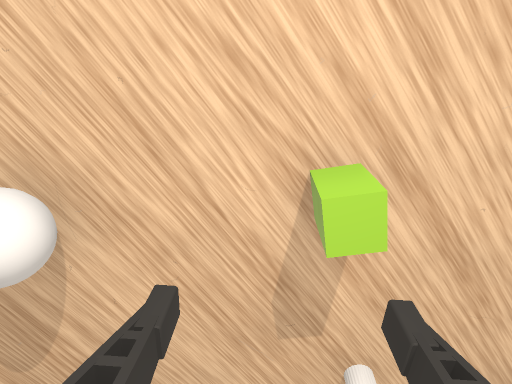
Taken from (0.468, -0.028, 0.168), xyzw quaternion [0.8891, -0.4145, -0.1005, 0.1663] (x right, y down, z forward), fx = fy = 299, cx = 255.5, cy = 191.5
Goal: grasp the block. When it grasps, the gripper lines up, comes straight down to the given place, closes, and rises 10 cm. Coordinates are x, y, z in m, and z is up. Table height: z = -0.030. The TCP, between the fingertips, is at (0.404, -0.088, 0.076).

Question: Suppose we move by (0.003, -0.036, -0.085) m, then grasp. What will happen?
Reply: A finger catches its edge, and pushes it aside.
